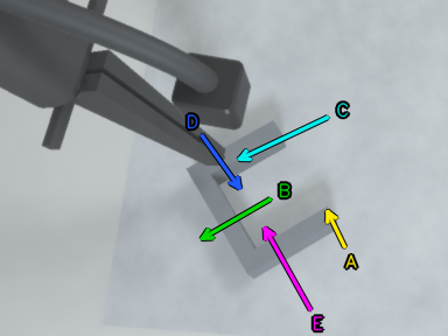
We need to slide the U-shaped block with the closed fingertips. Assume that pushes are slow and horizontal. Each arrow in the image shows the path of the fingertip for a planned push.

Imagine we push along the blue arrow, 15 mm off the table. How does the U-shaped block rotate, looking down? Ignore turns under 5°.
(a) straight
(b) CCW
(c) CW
a
